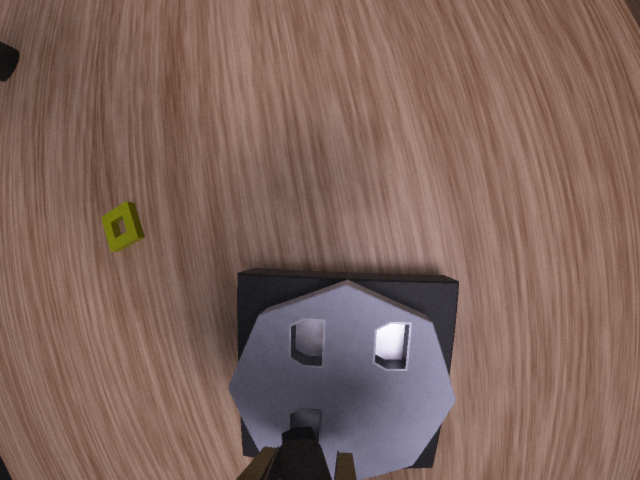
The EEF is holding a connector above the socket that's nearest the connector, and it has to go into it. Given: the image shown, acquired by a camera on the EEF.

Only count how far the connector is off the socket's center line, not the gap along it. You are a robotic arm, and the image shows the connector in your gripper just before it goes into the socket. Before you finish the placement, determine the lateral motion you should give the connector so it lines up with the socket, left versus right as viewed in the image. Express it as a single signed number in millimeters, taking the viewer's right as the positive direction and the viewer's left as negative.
+1.2 mm
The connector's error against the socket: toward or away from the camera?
Away
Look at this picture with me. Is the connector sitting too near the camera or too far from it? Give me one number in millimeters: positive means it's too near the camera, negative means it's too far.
-3.0 mm
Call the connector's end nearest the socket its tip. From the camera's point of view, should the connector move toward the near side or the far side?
Toward the near side.
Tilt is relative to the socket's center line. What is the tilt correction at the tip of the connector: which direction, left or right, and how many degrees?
Right, 15°
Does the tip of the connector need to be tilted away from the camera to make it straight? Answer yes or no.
no
